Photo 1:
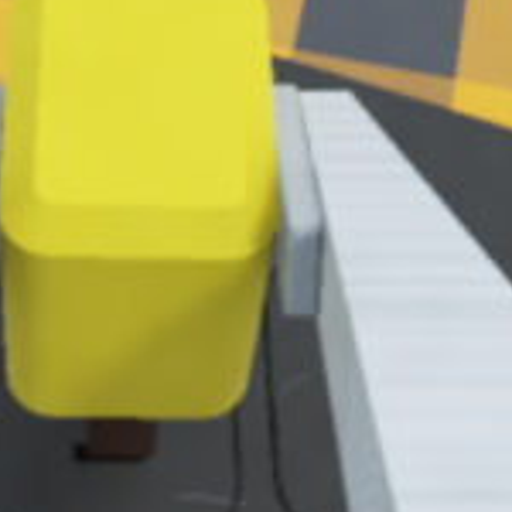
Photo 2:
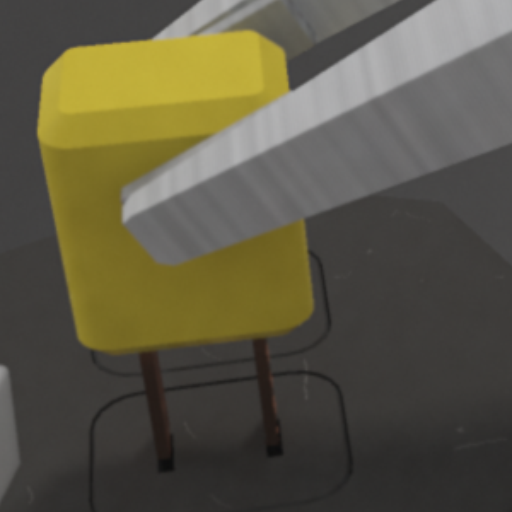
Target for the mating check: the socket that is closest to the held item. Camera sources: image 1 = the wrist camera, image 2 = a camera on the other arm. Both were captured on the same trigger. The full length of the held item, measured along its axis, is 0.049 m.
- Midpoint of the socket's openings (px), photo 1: (109, 389)
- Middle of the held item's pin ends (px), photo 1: (120, 387)
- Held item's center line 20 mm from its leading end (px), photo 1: (127, 284)
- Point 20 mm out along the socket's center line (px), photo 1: (106, 285)
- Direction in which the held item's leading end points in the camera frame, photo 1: [-0.04, 0.63, 0.77]
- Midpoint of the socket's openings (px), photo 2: (219, 445)
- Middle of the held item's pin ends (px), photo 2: (218, 437)
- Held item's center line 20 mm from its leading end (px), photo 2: (197, 300)
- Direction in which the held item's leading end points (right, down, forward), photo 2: [0.02, 0.83, 0.56]
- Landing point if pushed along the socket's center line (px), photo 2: (218, 439)
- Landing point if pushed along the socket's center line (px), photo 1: (120, 388)
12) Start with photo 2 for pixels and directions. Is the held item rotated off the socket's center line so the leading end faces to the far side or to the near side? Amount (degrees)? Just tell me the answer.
2° to the near side
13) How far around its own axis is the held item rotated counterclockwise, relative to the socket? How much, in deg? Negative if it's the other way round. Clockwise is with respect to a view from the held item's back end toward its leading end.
-1
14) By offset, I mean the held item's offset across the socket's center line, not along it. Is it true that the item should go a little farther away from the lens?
No
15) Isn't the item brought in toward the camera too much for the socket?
No
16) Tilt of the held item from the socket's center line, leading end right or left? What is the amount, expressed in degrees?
1° left
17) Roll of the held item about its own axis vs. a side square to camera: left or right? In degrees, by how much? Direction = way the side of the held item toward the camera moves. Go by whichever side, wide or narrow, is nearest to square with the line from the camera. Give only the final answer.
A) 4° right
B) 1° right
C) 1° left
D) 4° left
D
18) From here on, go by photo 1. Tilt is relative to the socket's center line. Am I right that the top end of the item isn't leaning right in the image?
No
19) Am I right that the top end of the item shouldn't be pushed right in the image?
Yes
